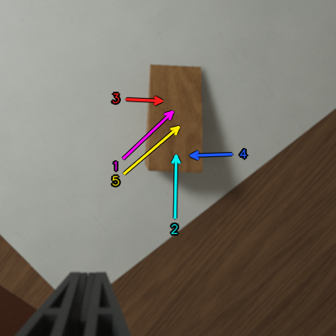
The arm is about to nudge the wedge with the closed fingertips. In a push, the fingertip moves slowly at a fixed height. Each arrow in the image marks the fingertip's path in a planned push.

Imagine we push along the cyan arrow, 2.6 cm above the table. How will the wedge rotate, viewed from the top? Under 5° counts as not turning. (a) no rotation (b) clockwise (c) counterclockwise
a
